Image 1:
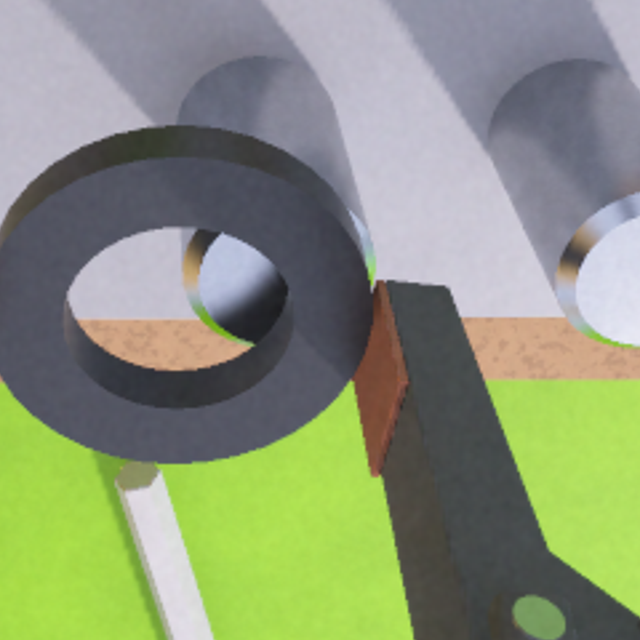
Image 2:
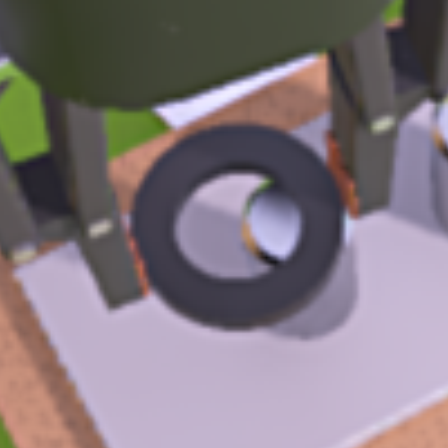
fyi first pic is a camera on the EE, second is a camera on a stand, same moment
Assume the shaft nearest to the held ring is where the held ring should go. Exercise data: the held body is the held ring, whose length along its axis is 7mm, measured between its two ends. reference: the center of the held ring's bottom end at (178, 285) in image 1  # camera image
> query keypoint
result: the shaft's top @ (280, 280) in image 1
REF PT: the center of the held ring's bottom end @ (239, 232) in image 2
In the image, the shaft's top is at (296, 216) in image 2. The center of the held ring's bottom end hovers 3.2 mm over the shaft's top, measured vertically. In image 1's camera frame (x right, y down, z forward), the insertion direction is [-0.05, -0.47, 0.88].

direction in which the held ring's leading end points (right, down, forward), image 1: [-0.04, -0.52, 0.86]
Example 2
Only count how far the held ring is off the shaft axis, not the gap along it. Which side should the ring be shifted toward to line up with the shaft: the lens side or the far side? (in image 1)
the far side
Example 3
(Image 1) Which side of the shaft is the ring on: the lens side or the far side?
the lens side
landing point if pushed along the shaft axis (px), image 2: (240, 238)
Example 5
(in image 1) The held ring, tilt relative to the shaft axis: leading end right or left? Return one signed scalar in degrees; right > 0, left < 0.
1
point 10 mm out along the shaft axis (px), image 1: (288, 328)
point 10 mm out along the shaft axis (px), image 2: (293, 196)
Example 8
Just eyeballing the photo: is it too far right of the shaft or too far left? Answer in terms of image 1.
It's too far left.
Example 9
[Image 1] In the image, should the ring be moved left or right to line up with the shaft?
Right
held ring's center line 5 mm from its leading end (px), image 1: (178, 311)
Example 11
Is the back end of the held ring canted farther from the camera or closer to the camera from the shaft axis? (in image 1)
farther
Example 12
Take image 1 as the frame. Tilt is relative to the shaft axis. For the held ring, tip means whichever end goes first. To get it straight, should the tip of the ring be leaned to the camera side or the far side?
Lean it 3° to the far side.
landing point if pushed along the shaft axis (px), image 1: (177, 270)
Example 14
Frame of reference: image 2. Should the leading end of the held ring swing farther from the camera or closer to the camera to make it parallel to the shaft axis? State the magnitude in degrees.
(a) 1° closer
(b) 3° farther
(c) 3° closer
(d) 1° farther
c
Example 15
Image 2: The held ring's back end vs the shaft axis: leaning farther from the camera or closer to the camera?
closer
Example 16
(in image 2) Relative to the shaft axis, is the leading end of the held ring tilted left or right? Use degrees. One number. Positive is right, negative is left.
-1
